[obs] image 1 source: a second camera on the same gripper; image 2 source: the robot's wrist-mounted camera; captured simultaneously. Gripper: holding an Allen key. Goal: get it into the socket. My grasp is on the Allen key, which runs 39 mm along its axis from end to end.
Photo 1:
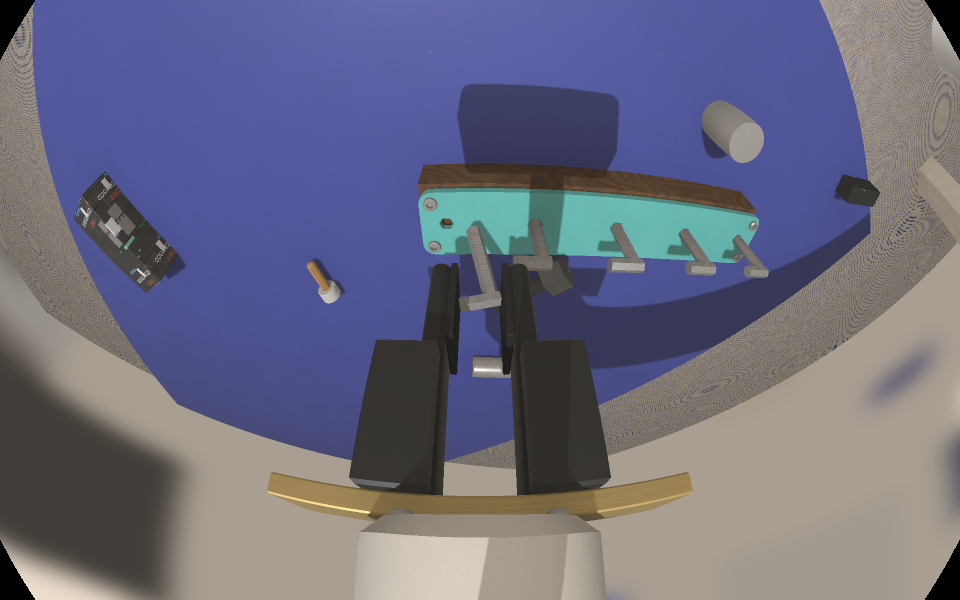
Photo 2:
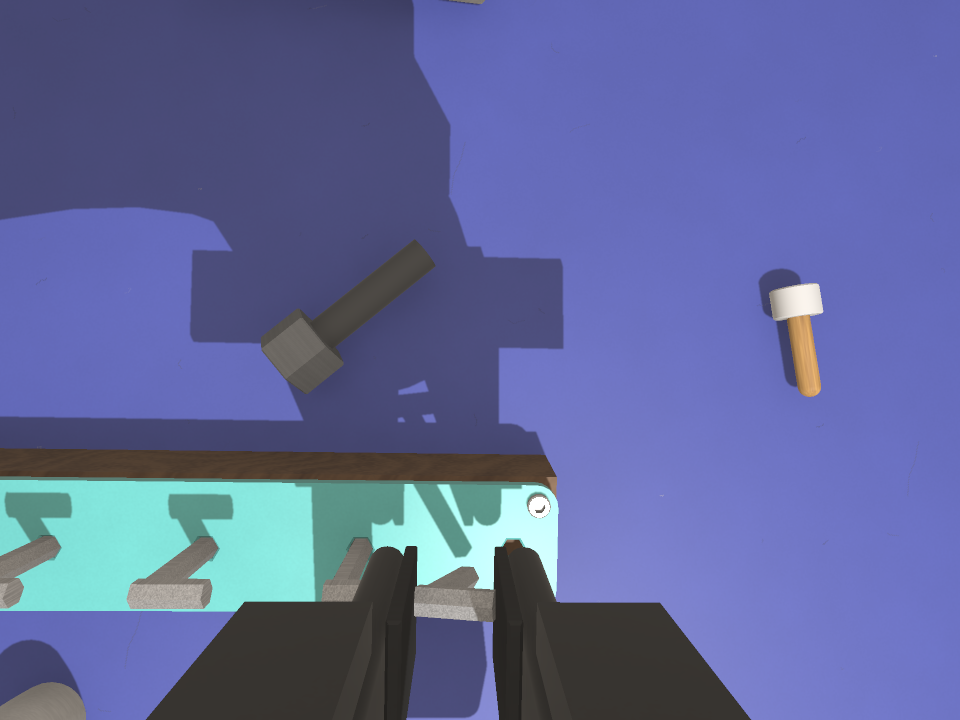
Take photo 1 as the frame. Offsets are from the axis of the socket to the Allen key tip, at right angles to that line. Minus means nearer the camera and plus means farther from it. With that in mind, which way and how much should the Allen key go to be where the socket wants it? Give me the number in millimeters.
+5.0 mm

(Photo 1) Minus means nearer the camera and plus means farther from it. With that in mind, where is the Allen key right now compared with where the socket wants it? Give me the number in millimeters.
-5.0 mm

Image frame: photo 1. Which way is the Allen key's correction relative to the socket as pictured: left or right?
Left

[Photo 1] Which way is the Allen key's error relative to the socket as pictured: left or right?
Right

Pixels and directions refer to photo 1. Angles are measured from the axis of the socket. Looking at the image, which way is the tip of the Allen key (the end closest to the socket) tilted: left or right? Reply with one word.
left

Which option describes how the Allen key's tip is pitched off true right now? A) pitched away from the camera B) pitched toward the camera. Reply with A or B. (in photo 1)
B

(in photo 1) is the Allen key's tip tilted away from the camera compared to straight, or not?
no
